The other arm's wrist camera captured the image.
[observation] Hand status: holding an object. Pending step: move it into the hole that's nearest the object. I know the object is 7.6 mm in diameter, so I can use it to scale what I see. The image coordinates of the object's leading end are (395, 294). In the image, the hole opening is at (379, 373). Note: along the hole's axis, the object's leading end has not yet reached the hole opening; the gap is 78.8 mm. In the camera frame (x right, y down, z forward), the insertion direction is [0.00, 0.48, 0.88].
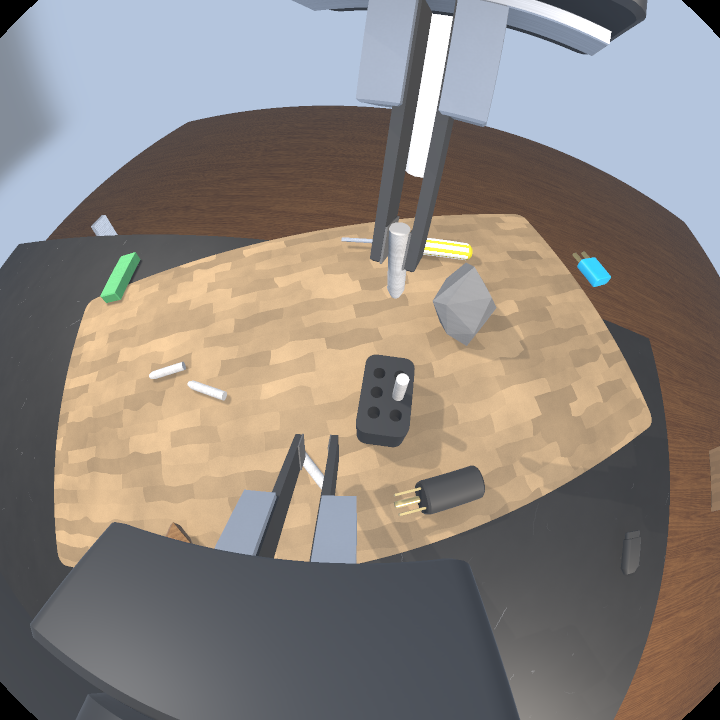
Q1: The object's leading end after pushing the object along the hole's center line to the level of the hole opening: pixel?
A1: (383, 372)
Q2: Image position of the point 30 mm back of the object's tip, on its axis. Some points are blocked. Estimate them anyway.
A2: (398, 245)
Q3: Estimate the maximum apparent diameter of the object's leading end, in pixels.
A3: 10 px
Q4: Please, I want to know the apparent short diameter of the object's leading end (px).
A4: 8 px
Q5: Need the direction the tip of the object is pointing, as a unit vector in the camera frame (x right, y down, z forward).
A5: [0.05, 0.44, 0.90]
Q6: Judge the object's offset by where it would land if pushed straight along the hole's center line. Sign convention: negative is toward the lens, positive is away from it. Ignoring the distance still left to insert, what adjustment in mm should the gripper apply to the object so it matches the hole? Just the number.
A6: -1
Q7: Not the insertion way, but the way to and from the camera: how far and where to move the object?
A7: 1 mm closer to the camera
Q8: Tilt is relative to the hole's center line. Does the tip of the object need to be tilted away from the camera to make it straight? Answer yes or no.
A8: no
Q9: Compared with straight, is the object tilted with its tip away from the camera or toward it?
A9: It's tilted with its tip away from the camera.
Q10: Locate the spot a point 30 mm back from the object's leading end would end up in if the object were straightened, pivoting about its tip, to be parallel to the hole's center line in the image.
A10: (402, 243)
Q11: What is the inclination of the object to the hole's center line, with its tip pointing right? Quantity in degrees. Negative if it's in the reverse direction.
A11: 2
